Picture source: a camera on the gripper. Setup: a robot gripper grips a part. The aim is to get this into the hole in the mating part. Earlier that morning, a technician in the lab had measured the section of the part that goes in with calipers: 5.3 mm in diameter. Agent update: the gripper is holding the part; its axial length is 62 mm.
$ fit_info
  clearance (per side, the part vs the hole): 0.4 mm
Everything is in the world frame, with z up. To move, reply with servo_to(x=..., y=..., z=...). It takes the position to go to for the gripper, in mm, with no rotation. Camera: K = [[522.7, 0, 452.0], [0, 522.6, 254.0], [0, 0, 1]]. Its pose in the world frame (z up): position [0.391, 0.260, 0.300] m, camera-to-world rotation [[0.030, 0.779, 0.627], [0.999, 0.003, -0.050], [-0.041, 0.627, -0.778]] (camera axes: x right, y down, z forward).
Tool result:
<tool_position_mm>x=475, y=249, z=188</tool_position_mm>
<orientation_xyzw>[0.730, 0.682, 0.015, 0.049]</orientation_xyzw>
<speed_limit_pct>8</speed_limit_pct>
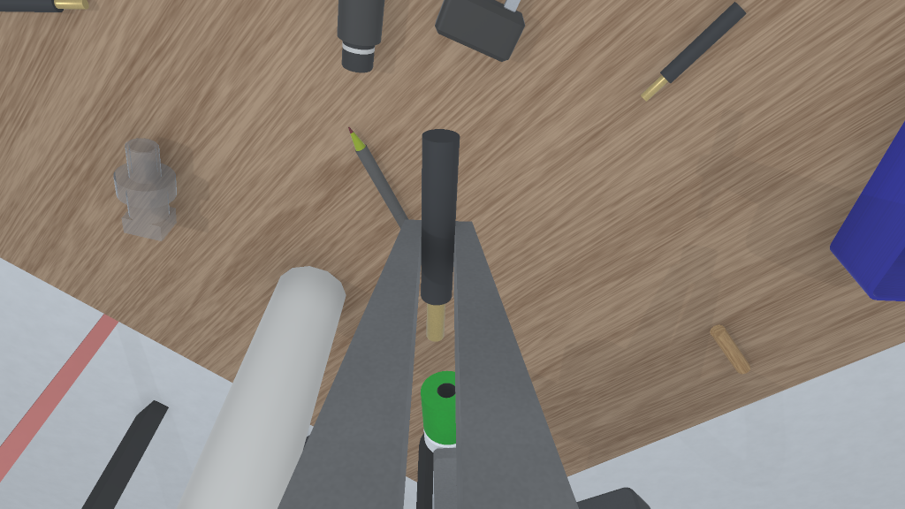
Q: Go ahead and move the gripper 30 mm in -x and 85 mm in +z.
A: servo_to(x=445, y=249, z=273)
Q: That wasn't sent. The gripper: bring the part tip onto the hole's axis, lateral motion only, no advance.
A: servo_to(x=475, y=252, z=190)
